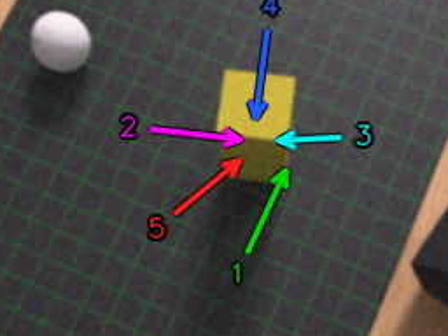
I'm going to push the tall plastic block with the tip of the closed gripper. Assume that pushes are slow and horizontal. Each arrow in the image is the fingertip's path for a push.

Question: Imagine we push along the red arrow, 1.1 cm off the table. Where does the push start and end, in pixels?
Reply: From [176, 212] to [238, 161]

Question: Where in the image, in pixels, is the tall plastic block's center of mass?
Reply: [257, 132]

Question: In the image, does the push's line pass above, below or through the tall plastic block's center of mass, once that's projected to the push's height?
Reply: Through it

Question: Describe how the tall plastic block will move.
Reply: It slides along with almost no turn.
